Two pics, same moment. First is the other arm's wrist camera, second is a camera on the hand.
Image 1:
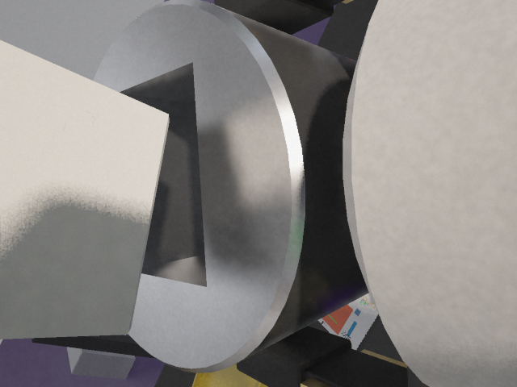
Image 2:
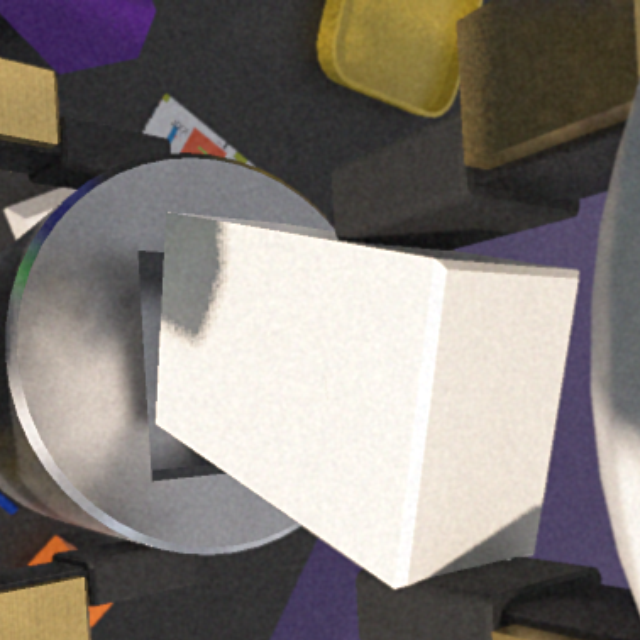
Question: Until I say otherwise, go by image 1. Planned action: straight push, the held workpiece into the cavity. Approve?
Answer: Not yet. Swing the held workpiece's rear end 16° down in the image, pivoting on its leading end. Move the held workpiece 7 mm up in the image and 4 mm away from the camera. Then guide it straight in.

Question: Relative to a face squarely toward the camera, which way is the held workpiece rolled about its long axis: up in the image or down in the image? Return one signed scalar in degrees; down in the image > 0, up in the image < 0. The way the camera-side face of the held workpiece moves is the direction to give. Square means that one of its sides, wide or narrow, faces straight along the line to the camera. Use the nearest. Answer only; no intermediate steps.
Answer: -4
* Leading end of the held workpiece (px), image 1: [120, 218]
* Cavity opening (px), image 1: [157, 179]
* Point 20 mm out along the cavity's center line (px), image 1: [52, 182]
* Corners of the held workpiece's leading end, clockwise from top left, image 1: [113, 137], [169, 122], [131, 327], [77, 305]
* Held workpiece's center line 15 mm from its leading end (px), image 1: [28, 200]
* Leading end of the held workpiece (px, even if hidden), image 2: [219, 320]
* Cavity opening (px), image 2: [217, 364]
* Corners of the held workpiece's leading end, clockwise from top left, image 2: [169, 217], [277, 228], [263, 410], [159, 417]
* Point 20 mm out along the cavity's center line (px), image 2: [268, 355]
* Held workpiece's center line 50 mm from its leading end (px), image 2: [393, 387]
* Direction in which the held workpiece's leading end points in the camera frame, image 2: [-0.61, -0.25, 0.75]
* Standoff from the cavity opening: 11 mm
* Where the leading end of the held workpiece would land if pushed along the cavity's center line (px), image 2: [194, 327]
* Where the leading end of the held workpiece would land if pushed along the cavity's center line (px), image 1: [171, 212]

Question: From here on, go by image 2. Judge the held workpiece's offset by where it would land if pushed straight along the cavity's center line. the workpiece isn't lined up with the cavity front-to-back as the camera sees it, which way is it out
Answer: forward, toward the camera

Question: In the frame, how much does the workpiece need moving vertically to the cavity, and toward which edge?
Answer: 7 mm, toward the bottom edge

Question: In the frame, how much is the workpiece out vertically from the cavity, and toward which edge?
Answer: 7 mm, toward the top edge
